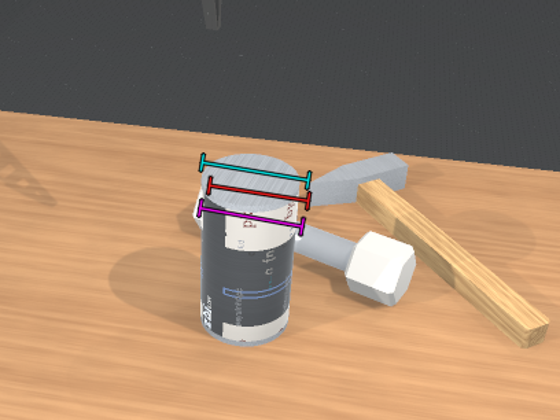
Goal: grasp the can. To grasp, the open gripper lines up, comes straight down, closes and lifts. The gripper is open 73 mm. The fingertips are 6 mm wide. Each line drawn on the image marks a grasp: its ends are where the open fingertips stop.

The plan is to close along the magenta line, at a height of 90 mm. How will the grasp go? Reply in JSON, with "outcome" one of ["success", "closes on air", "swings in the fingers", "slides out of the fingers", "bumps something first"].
{"outcome": "success"}
